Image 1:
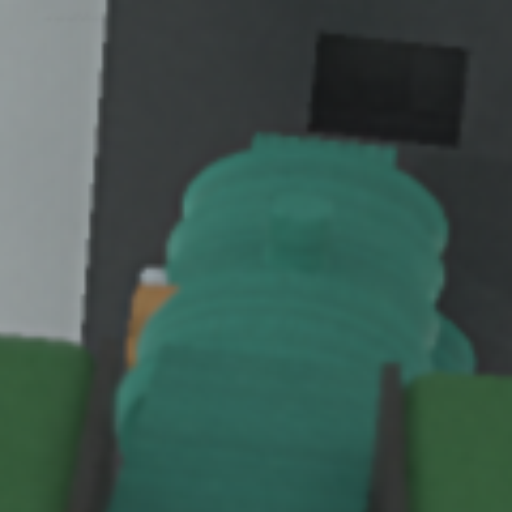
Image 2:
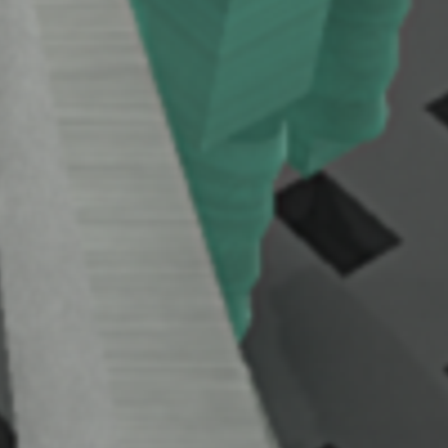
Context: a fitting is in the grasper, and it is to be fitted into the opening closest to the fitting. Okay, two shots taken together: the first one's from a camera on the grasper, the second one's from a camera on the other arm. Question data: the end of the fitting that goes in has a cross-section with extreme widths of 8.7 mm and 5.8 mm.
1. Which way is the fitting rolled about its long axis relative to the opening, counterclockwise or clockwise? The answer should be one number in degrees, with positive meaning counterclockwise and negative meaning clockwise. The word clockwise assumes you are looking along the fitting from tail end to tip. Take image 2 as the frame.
1
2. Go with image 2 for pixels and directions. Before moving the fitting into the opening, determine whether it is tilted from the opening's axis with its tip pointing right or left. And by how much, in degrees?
right, 2°
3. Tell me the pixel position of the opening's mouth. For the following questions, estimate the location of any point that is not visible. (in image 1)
(388, 90)
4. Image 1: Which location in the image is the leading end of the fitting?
(322, 181)
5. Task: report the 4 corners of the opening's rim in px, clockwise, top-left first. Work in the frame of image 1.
(318, 32), (471, 49), (458, 148), (307, 131)
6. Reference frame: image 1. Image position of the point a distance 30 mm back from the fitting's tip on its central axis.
(272, 412)
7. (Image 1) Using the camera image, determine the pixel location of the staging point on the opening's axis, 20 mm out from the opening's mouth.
(381, 216)
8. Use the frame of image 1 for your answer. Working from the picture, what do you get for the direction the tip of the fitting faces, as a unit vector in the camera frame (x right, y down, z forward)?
[0.14, -0.33, 0.93]
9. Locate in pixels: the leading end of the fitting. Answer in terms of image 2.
(292, 132)
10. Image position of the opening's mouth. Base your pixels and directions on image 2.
(331, 221)
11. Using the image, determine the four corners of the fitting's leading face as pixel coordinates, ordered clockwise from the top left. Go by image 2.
(231, 117), (279, 89), (353, 148), (304, 177)
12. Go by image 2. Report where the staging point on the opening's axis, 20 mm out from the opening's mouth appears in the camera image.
(372, 50)
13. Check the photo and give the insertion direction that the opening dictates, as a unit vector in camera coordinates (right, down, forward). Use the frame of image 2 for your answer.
[-0.03, 0.76, 0.65]
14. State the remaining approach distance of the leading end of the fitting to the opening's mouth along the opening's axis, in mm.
9.2 mm
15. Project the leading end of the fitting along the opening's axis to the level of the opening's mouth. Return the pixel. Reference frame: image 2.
(275, 209)
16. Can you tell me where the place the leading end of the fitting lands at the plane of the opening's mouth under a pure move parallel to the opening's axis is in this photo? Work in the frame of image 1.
(328, 125)
